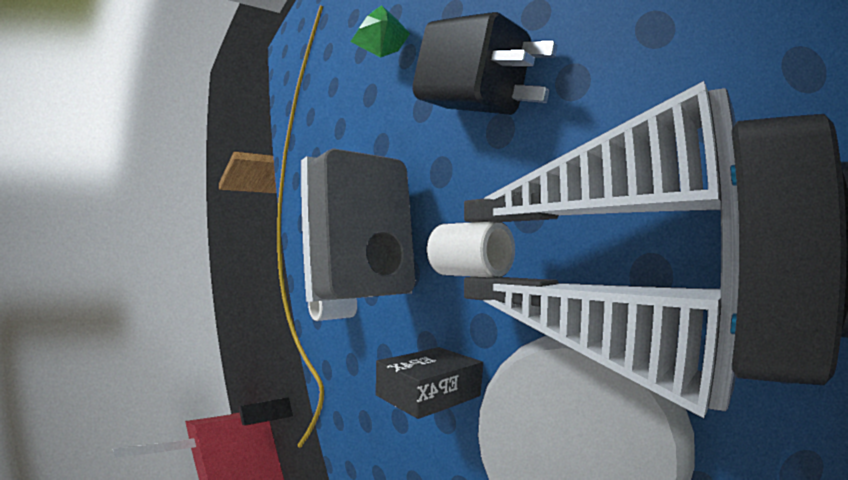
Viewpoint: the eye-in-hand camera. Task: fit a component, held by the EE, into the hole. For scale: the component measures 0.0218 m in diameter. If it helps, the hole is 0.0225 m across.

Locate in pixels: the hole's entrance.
[385, 253]

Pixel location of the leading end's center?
[446, 249]

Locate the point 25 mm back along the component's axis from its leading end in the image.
[491, 249]

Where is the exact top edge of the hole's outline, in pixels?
[381, 231]

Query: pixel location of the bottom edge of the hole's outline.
[389, 274]

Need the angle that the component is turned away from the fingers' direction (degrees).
0°

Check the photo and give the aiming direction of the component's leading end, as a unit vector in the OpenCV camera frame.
[-0.66, 0.00, 0.75]

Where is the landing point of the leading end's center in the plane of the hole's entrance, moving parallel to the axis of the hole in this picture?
[386, 259]

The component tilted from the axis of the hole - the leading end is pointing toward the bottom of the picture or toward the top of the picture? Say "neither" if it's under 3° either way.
Up

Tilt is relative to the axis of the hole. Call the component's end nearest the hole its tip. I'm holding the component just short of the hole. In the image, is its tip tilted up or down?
Up

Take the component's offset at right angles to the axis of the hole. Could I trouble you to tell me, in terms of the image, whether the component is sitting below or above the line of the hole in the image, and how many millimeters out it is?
Below, 3.0 mm

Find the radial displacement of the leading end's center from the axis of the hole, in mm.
3.0 mm
